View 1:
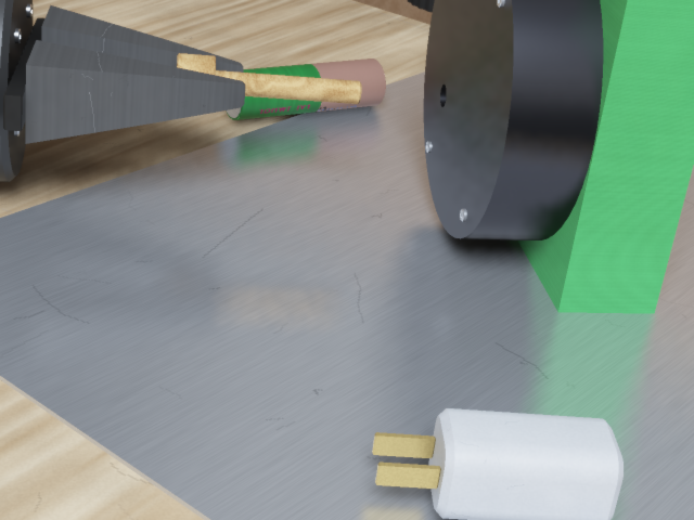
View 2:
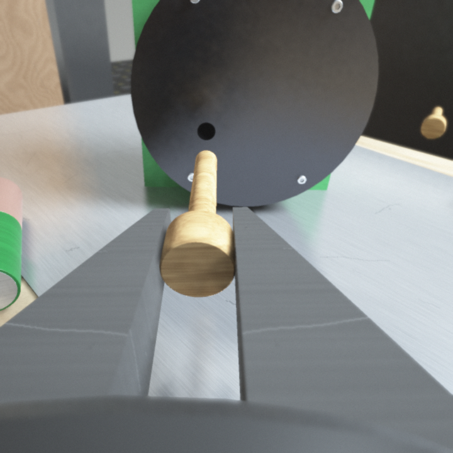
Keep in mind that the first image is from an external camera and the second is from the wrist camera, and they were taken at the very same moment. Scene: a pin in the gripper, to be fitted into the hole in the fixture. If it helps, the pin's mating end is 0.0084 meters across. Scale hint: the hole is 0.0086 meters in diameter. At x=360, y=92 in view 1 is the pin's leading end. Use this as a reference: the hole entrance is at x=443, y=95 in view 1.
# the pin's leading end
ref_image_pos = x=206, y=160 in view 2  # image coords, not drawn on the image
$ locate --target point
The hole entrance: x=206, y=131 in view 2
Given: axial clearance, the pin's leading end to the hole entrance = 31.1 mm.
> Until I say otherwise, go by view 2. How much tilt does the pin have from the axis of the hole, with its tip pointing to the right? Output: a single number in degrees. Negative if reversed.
4
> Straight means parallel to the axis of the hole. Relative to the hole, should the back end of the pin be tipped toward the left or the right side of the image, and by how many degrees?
Toward the right side, 4 degrees
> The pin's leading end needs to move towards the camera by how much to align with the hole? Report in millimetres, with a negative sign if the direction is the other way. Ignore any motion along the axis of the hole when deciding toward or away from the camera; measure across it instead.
0.6
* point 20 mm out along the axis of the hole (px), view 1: x=390, y=93
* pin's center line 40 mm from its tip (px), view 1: x=250, y=84
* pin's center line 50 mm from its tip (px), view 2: x=200, y=232
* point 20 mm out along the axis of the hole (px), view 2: x=207, y=147
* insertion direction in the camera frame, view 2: [-0.07, -0.56, 0.83]
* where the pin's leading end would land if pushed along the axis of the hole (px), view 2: x=204, y=132
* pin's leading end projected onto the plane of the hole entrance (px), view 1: x=442, y=96
